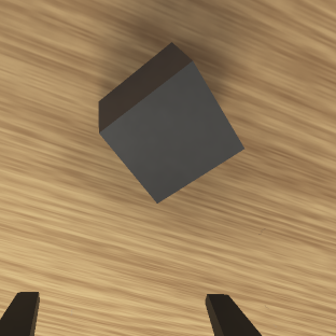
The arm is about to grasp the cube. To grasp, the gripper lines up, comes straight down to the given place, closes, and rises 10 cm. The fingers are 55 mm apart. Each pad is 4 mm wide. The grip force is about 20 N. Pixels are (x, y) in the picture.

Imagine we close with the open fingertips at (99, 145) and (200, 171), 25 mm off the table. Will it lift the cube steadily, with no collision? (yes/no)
no
